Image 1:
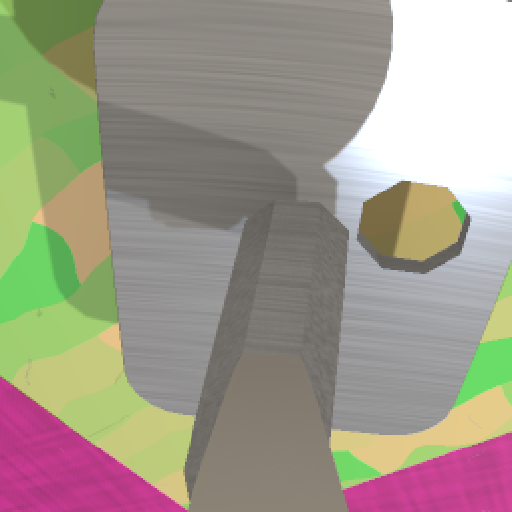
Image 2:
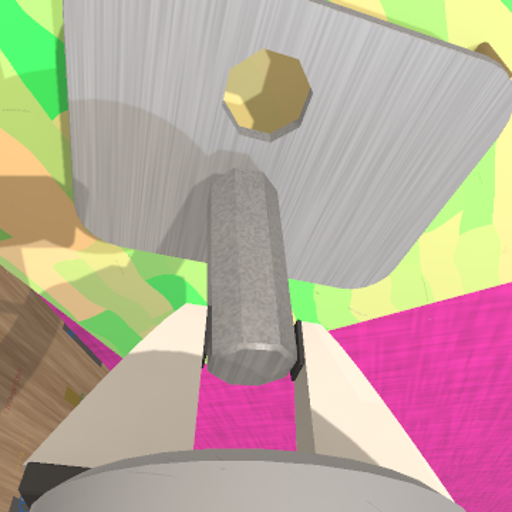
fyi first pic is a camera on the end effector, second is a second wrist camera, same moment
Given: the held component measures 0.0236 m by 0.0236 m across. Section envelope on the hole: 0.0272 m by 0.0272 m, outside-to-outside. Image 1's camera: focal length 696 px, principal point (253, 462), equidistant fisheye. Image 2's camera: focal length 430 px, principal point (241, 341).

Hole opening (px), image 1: (413, 229)
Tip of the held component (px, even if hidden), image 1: (297, 239)
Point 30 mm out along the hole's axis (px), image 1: (425, 307)
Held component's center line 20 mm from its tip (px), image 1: (287, 296)
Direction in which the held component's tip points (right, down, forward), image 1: [0.15, -0.83, 0.54]
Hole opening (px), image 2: (266, 99)
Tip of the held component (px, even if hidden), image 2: (241, 195)
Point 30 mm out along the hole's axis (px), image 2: (270, 152)
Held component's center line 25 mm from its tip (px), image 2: (244, 247)
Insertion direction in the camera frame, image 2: [0.00, -0.82, 0.57]
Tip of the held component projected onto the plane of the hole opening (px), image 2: (241, 175)
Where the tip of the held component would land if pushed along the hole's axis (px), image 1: (298, 212)
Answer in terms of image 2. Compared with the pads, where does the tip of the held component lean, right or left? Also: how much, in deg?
5.4° left
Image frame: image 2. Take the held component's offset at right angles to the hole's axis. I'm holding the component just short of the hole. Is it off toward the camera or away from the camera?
It's off away from the camera.
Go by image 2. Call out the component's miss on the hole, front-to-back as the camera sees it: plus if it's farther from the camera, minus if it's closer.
+27 mm
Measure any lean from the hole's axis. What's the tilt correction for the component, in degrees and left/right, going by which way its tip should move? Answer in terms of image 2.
1.9° right
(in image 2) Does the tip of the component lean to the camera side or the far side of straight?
It leans to the camera side, by 4.3°.
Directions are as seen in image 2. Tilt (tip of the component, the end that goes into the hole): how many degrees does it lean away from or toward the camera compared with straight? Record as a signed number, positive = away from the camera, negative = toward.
-4.3°
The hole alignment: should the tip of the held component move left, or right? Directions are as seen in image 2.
Right
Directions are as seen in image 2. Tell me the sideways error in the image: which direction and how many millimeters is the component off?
Left, 10 mm
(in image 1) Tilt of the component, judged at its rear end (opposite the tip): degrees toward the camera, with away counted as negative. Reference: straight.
-2.4°
